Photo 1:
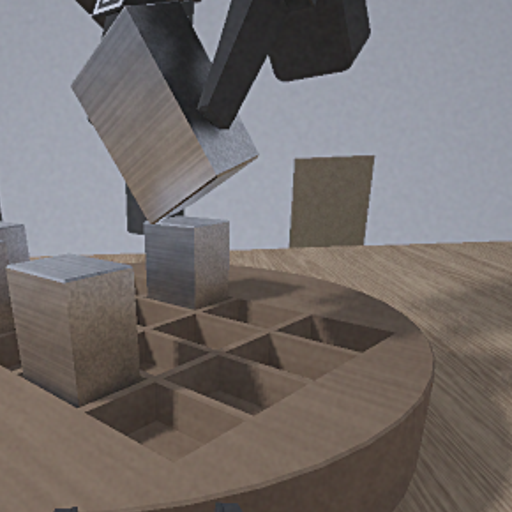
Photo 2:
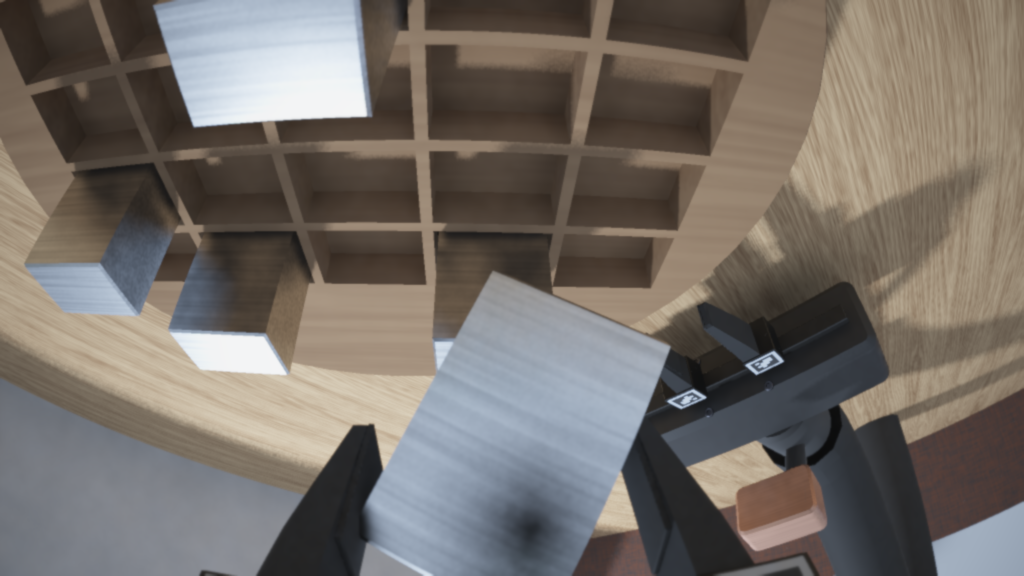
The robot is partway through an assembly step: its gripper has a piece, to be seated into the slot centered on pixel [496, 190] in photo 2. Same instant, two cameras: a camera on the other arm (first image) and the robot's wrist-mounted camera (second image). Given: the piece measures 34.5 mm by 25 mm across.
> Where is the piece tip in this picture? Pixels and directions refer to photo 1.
(203, 192)
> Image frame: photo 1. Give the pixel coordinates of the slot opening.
(149, 350)
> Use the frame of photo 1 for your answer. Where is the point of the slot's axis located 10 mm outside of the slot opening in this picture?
(147, 326)
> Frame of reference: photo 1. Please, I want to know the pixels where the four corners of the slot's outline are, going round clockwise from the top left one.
(90, 349), (144, 330), (210, 352), (155, 375)
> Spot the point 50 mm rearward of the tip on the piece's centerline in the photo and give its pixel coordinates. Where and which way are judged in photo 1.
(126, 52)
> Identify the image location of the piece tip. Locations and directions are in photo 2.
(576, 328)
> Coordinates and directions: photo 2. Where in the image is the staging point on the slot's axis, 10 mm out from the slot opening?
(496, 214)
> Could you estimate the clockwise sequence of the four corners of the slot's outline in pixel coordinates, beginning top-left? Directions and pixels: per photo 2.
(428, 150), (568, 155), (554, 225), (432, 223)
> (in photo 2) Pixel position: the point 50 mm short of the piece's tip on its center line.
(461, 562)
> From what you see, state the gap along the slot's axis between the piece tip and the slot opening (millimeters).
56.7 mm
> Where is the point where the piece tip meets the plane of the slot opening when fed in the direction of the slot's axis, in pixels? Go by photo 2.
(551, 148)
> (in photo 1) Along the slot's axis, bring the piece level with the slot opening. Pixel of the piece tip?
(204, 348)
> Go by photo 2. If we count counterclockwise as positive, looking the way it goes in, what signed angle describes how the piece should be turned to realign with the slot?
-4°
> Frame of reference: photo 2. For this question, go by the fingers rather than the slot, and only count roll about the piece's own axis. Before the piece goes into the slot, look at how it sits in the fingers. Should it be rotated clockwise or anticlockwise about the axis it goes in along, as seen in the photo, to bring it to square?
It should be rotated clockwise.
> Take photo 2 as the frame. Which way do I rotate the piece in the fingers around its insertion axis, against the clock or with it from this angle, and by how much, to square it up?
With the clock, 3°
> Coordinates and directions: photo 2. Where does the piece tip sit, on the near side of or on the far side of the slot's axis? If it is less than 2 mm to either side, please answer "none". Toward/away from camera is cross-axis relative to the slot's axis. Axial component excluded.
near side
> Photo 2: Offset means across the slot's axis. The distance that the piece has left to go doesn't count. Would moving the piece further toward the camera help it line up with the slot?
No
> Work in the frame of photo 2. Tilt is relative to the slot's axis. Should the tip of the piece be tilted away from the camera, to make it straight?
Yes
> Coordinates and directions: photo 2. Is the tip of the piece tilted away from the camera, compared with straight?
No
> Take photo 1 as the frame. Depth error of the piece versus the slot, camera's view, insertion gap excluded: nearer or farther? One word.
farther
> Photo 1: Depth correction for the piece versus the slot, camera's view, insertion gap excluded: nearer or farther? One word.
nearer
